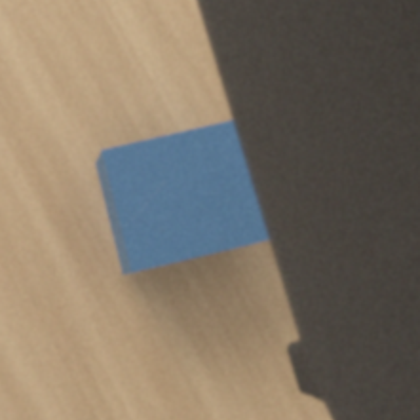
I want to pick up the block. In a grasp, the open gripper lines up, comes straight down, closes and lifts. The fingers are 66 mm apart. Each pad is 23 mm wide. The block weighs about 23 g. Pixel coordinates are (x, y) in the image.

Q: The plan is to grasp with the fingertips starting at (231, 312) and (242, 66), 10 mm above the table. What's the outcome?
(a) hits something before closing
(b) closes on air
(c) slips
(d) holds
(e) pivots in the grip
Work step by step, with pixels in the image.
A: Way in: clear.
The fingers overlap it by 14 mm from their tips.
Width at the pads: 34 mm
Once gripped, the pads press on it about 10° from head-on.
Weight: about 23 g
Center of mass: (177, 199), 14 mm horizontally from the middle of where it's gripped
The pads can hold that.
Answer: d
